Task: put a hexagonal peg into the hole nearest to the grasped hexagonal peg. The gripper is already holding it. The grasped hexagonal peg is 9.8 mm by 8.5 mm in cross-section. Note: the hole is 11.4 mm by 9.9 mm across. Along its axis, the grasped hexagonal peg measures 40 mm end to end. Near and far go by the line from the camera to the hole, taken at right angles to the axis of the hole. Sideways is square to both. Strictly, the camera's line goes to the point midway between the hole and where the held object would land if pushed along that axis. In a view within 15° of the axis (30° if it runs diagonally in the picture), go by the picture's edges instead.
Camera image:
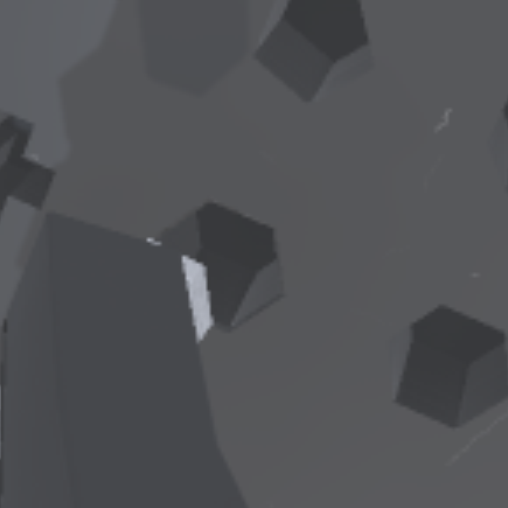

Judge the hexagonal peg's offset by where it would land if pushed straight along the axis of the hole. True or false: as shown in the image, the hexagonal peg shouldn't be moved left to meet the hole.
True
